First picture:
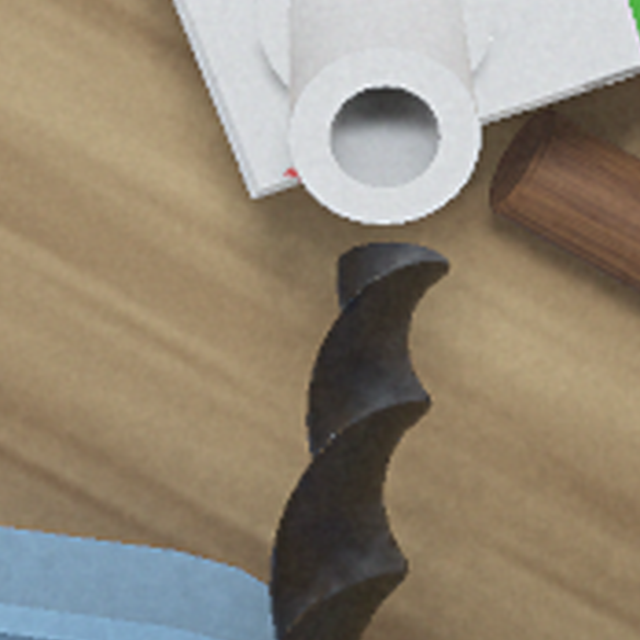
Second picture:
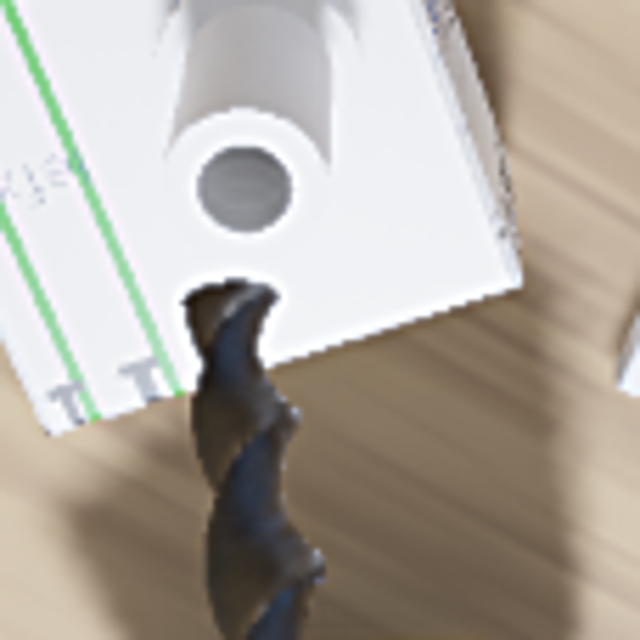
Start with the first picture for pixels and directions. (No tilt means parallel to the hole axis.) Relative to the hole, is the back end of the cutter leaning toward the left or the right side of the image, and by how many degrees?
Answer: Toward the left side, 6 degrees
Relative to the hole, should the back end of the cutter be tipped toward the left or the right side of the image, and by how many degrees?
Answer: Toward the right side, 6 degrees
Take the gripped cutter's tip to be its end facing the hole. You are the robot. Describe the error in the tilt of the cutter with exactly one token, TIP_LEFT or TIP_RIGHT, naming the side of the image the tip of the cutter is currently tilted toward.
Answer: TIP_RIGHT
